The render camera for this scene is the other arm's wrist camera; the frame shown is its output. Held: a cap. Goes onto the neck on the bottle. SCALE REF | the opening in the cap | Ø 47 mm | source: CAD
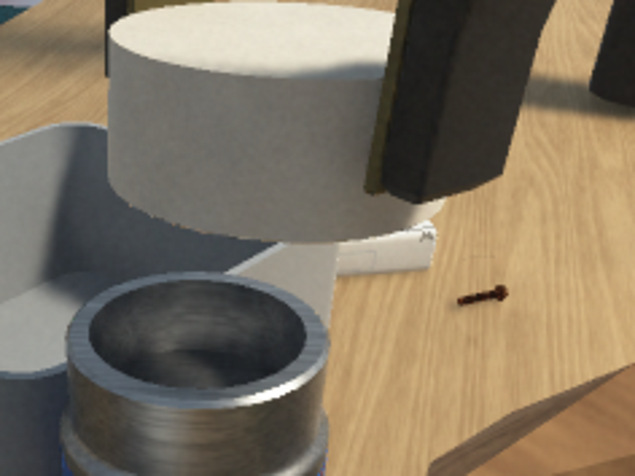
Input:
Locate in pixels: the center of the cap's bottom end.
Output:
[273, 179]
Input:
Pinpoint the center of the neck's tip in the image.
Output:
[196, 329]
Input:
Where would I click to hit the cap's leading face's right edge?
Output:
[443, 188]
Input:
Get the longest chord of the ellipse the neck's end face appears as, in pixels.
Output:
254 px
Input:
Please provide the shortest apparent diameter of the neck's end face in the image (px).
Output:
128 px
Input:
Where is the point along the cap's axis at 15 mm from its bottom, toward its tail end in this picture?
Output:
[286, 71]
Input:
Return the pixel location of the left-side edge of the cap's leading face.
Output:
[109, 169]
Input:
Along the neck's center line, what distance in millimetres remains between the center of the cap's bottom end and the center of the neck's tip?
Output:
27.2 mm
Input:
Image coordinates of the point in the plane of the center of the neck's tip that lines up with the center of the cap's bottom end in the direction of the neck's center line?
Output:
[259, 338]
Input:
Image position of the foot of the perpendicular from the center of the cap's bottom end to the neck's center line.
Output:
[202, 172]
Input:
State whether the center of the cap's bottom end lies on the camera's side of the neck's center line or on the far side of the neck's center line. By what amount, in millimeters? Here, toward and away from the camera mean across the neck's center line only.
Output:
Camera's side, 2.2 mm
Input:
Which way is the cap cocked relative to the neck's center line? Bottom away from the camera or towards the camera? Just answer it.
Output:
Towards
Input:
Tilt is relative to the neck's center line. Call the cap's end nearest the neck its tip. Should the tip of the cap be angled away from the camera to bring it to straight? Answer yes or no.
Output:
yes
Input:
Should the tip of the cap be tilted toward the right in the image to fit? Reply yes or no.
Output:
yes
